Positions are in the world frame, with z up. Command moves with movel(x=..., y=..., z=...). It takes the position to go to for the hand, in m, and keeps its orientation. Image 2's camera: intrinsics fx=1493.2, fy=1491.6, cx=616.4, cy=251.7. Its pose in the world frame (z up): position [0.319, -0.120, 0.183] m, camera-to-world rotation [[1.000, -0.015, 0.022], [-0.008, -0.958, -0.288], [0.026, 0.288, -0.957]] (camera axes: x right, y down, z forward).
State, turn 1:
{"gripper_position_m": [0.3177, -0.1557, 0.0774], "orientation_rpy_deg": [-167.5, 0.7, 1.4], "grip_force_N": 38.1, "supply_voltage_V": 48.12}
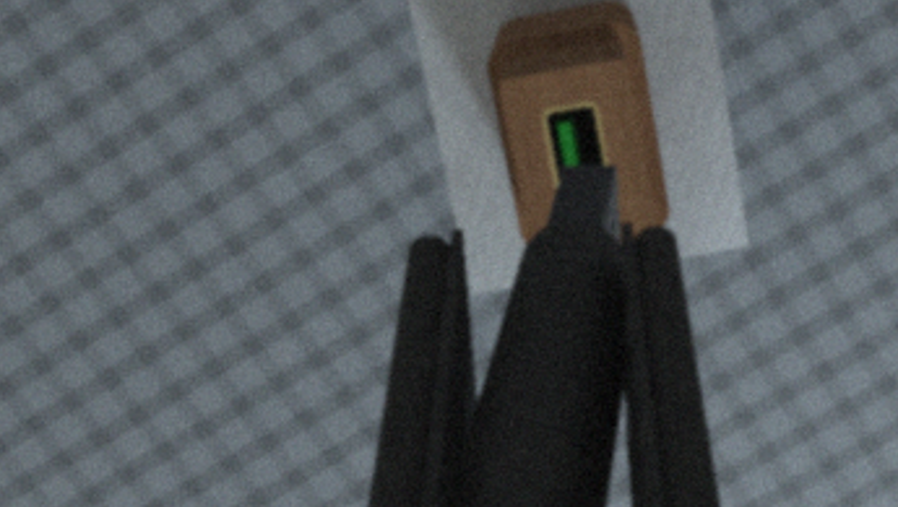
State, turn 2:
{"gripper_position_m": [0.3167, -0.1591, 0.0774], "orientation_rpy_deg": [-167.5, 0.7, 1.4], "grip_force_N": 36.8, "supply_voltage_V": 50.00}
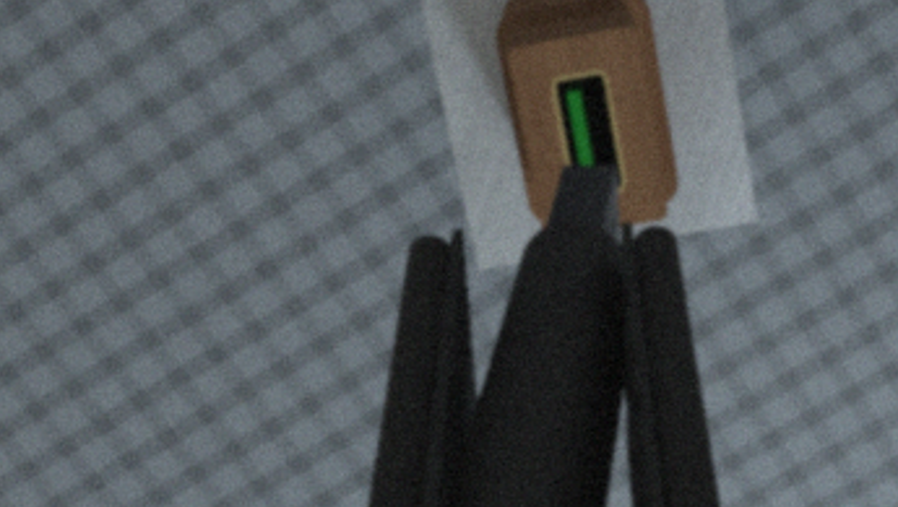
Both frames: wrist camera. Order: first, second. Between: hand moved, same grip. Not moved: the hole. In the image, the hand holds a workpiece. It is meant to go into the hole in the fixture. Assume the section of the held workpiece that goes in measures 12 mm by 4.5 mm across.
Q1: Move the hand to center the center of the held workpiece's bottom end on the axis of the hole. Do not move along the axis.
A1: movel(x=0.3167, y=-0.1590, z=0.0774)
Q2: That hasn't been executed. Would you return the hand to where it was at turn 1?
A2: movel(x=0.3177, y=-0.1557, z=0.0774)
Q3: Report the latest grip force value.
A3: 36.8 N
